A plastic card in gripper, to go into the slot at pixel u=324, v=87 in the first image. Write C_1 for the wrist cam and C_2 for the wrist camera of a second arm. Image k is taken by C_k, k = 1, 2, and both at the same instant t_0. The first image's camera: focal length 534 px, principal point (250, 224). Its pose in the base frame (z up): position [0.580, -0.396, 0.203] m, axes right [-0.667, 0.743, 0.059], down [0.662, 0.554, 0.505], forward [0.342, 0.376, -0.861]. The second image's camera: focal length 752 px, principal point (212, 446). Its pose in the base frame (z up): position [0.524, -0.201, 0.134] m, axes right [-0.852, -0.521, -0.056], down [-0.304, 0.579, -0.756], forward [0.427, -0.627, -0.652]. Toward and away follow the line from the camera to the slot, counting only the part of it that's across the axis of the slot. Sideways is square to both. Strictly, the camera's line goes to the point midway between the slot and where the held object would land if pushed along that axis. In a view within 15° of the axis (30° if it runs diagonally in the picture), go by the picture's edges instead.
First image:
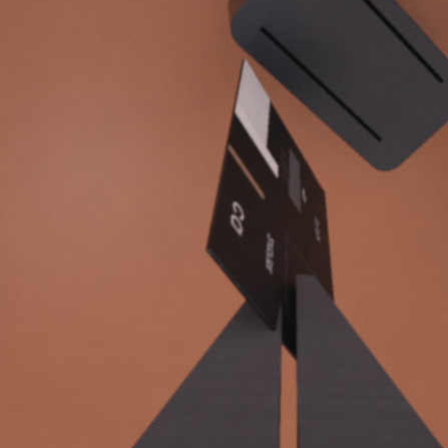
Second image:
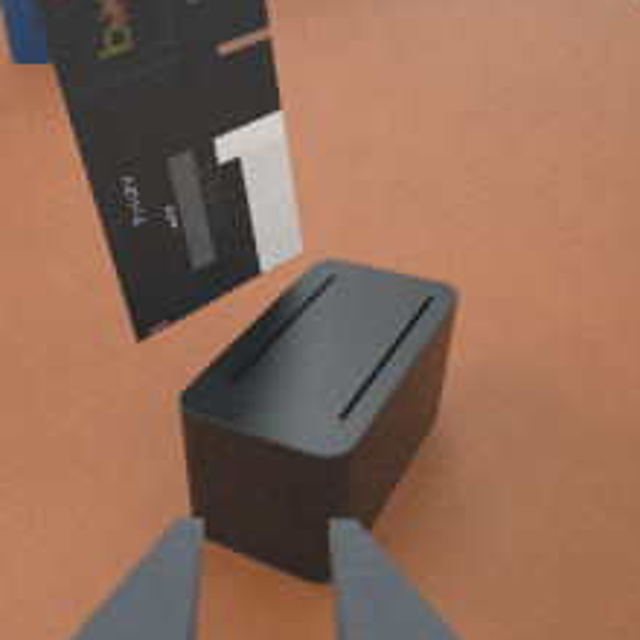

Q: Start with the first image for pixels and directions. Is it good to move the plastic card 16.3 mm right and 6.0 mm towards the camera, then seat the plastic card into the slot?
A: No. Tilt the plastic card's back end 10° right and 4° towards the camera, pivoting on its tip. Turn it 18° counterclockwise, as seen from its back end. Then make that move, and guide it straight in.
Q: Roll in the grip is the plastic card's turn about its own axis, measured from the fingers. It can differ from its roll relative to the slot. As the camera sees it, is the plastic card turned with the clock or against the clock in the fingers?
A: against
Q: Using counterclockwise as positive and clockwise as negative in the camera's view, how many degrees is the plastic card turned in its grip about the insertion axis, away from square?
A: +28°
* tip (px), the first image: (287, 130)
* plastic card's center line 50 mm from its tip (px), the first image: (285, 228)
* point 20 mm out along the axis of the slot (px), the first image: (337, 107)
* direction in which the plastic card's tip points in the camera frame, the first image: [0.06, -0.62, 0.79]
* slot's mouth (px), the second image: (287, 324)
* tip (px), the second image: (225, 294)
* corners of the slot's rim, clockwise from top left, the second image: (331, 275), (336, 276), (234, 383), (229, 381)
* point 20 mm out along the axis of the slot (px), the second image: (288, 246)
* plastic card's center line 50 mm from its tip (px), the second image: (177, 74)
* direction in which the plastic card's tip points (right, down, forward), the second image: [0.21, 0.80, 0.57]
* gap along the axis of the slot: 3.7 mm
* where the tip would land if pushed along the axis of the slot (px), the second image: (225, 307)
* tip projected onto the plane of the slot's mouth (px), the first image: (285, 126)
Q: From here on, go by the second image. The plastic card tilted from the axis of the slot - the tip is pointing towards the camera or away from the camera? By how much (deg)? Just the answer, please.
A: towards, 5°
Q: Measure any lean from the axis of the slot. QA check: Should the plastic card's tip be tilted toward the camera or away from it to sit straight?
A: The tip should be tilted 5° away from the camera.
